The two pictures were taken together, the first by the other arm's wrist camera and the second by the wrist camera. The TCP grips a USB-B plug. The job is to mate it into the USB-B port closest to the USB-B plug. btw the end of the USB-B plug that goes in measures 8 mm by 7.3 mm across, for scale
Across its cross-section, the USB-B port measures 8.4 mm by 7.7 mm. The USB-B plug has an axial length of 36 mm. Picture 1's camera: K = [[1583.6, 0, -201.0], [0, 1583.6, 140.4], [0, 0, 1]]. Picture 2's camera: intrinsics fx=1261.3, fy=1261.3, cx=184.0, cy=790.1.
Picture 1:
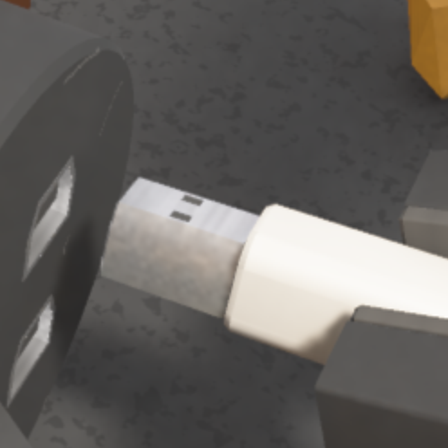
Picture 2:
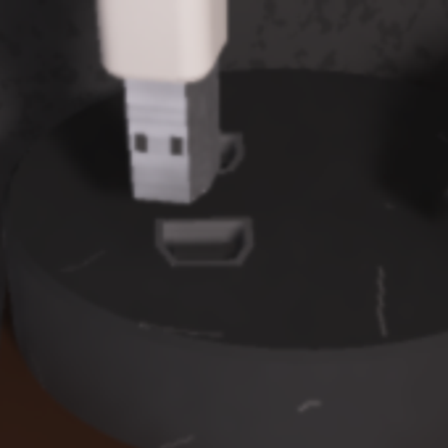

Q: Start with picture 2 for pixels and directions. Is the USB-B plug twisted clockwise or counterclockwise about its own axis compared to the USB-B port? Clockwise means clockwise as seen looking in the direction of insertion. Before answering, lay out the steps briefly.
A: Across its tip, its midline runs from (134, 179) to (211, 186)
Matched to the USB-B port, that would run from (132, 185) to (212, 180)
So it's rolled about 16° clockwise
Answer: Clockwise

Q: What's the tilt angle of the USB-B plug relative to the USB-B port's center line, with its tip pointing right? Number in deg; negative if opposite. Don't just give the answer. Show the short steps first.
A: Tip at (172, 182)
10 mm back along its center line: (166, 78)
If it were straight, that would be at (171, 75)
The difference has a component of 5.0 px left
At about 10.72 px/mm, that's 5.0 / 10.72 = 0.5 mm
Its back end leans asin(0.5 / 10) = 3° that way, so its tip points right
Answer: +3

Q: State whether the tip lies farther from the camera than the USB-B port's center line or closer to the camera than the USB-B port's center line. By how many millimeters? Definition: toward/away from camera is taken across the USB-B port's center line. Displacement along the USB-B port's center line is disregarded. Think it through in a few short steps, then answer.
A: Picture 2: tip at (172, 182), USB-B port at (204, 241)
Picture 1: tip at (119, 222), USB-B port at (50, 214)
Let g be the gap along the axis, d the offset away from picture 2's camera, and s the offset to the right in picture 2
s ≈ -3.3 mm
In picture 2 it looks 5.3 mm out along the axis: 0.88 g + 0.47 d + 0.01 s = 5.3
In picture 1 it looks -1.7 mm across the axis (down is positive): 0.69 d + 0.73 s = -1.7
Solving: g = 5.5 mm, d = 1.0 mm
Answer: Farther, 1.0 mm
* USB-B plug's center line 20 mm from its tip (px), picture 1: (335, 295)
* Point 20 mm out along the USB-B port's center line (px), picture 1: (258, 301)
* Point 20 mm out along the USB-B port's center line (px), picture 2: (206, 27)
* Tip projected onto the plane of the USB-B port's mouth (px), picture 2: (172, 236)
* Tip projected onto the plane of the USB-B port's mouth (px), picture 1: (64, 200)

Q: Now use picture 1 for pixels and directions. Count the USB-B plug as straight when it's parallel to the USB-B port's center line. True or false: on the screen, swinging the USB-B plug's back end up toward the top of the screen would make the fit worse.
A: True

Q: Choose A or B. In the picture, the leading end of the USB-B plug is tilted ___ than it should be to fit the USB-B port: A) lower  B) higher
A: A
